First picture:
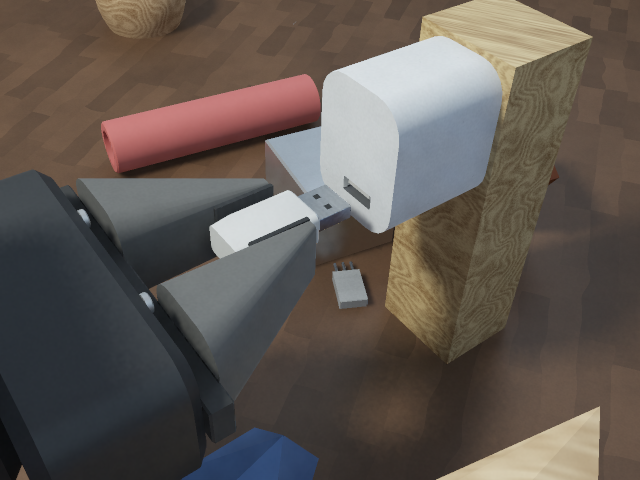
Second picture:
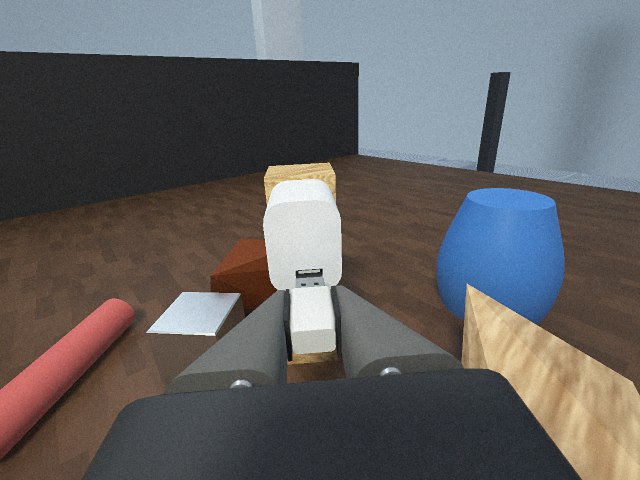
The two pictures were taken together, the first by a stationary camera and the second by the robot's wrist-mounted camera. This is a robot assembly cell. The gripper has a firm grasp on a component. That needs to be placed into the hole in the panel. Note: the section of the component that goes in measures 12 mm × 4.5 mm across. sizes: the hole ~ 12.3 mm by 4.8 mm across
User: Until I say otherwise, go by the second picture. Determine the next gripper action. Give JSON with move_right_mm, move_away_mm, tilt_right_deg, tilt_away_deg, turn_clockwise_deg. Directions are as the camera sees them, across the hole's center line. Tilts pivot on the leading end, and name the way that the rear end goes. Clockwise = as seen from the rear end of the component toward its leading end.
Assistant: {"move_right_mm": 0.0, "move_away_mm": 0.0, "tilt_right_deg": 0, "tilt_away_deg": 0, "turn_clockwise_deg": 0}
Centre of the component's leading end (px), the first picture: (338, 200)
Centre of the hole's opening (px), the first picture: (356, 192)
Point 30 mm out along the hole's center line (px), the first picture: (269, 231)
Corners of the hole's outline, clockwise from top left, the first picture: (343, 175), (370, 197), (369, 210), (343, 188)
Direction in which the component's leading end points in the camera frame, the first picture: [0.81, -0.38, 0.45]
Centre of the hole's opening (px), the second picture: (309, 274)
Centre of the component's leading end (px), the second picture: (309, 281)
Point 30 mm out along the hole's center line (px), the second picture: (312, 315)
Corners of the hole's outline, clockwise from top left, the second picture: (295, 270), (322, 268), (323, 277), (296, 279)
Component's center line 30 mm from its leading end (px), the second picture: (312, 326)
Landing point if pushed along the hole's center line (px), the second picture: (309, 274)
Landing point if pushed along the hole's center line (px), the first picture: (356, 192)
